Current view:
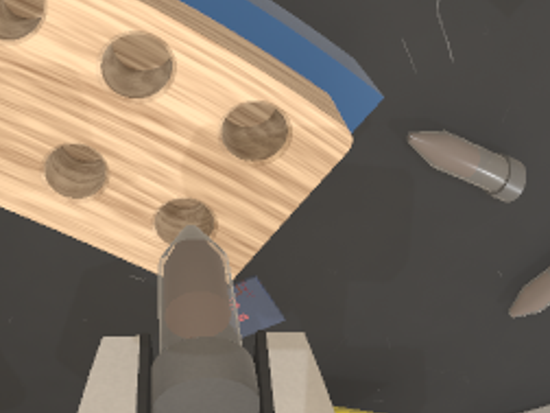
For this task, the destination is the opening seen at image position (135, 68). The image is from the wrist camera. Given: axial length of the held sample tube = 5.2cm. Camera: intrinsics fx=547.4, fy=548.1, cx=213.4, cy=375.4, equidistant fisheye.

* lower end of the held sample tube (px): [190, 231]
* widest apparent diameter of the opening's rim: 72 px
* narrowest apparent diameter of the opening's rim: 65 px
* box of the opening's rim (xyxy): [100, 35, 171, 100]
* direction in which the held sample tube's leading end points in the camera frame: [-0.08, -0.76, 0.64]
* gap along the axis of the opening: 21.7 mm
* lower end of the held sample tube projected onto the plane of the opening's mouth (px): [190, 184]
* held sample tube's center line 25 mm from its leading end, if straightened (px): [190, 304]

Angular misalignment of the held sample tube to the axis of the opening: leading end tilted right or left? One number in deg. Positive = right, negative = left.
-3

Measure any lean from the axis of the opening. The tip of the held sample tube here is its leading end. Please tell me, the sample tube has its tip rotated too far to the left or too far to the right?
Too far to the left.

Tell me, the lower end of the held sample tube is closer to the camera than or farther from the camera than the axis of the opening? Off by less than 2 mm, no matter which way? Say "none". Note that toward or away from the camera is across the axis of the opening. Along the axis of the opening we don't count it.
farther

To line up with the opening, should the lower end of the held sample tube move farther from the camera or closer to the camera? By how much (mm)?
31.0 mm closer
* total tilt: 3 degrees
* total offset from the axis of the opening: 35.1 mm
